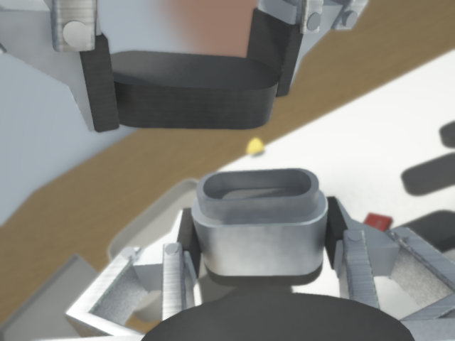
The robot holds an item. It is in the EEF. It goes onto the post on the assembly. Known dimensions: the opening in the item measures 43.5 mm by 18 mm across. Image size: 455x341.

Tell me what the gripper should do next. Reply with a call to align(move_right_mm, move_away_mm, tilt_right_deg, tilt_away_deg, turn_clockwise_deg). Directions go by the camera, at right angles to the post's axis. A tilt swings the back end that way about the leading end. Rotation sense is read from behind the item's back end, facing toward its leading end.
align(17.1, -2.5, -13, 6, 13)
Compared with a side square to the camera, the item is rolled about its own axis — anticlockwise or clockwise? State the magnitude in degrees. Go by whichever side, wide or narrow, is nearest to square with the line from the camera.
Anticlockwise, 4 degrees
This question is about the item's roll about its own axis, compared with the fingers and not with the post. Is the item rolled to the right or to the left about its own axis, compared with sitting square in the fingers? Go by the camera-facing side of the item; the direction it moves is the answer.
Left
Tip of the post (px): (256, 183)
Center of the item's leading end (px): (191, 108)
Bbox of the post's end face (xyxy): [195, 167, 319, 201]
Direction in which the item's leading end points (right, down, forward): [-0.12, 0.76, 0.64]
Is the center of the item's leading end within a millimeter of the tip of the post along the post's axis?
No
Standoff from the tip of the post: 29.7 mm
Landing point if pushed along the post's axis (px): (207, 186)
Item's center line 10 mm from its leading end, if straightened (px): (184, 75)
